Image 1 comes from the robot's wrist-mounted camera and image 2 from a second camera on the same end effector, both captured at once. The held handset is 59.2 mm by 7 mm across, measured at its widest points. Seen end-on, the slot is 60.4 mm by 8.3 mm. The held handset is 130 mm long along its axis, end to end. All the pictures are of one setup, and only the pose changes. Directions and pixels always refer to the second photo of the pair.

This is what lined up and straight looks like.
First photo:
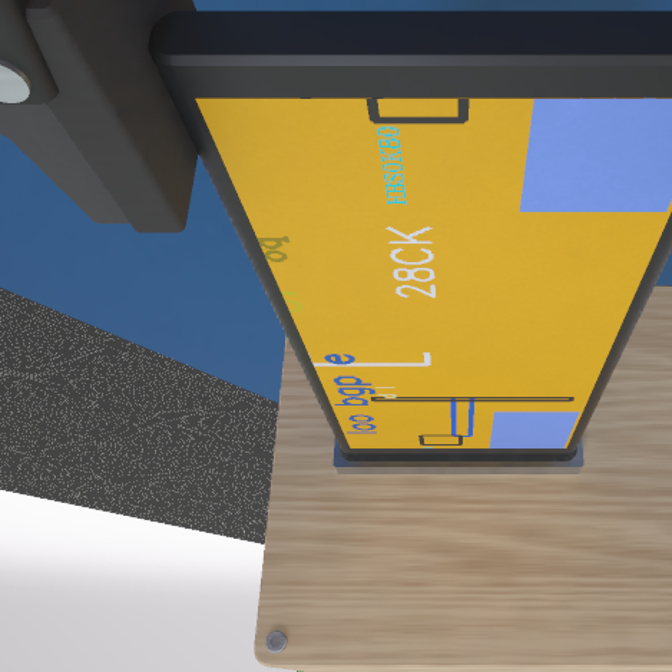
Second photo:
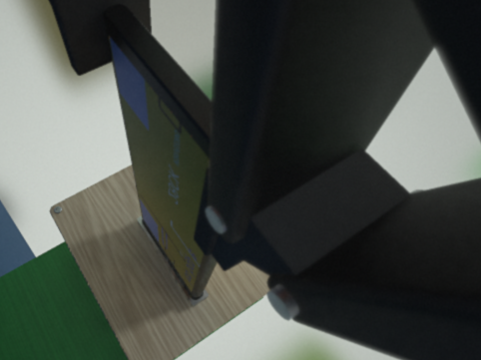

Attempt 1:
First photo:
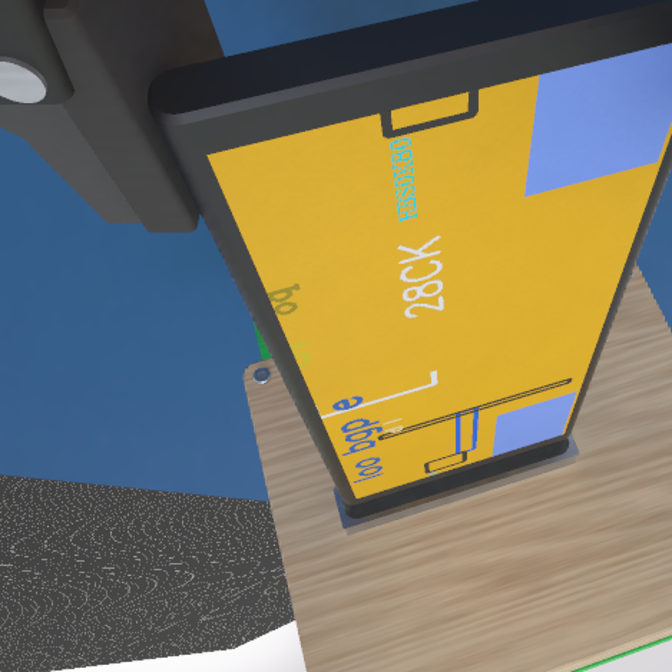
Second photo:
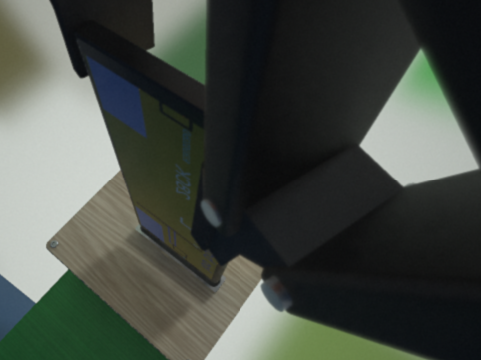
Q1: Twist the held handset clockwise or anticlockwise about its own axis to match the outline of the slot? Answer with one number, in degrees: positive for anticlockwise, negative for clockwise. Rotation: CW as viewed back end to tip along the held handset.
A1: 0
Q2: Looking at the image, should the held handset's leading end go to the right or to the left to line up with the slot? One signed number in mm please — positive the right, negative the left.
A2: 0.3

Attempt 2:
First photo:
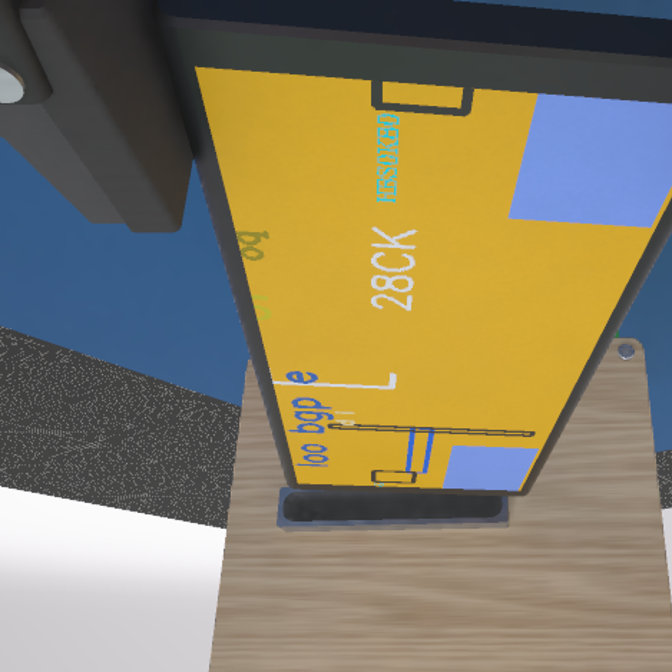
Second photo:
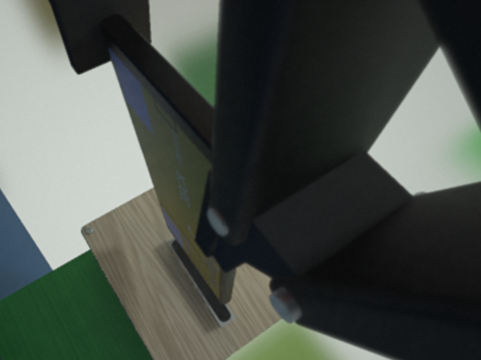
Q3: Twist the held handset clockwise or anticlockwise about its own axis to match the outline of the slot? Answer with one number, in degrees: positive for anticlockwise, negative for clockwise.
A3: 0
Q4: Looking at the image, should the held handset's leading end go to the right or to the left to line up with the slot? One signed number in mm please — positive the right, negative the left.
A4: 5.0

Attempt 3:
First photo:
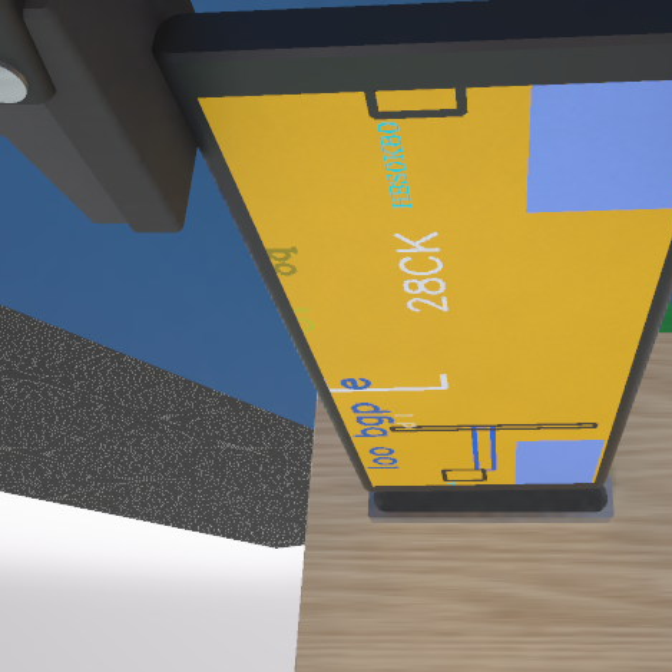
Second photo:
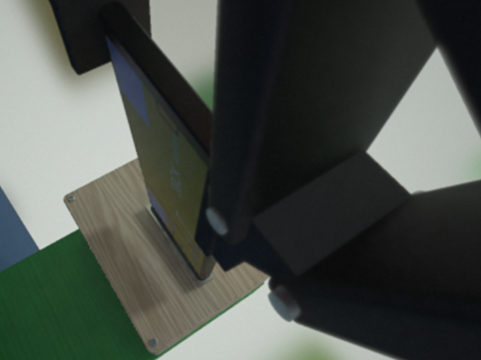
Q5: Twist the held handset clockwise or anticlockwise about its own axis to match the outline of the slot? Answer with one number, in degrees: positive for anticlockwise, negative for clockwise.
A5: 0
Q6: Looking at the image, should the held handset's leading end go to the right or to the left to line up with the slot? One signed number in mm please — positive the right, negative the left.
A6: -0.3
